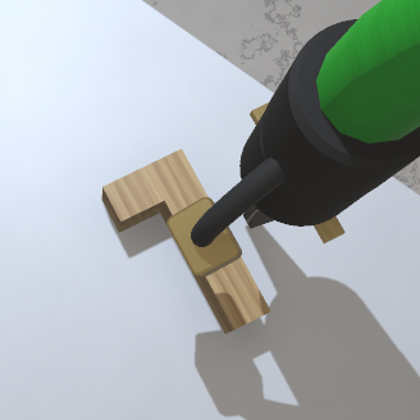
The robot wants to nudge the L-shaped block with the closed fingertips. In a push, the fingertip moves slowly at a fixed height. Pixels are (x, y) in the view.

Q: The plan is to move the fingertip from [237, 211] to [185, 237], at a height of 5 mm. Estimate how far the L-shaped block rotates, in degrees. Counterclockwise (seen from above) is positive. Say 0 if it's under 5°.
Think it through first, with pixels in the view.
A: In the view, it goes mostly left.
The center of mass is at [188, 233].
The push's line passes through the center of mass.
Pushing left, through the center of mass, slides it with almost no turn.
Answer: 0
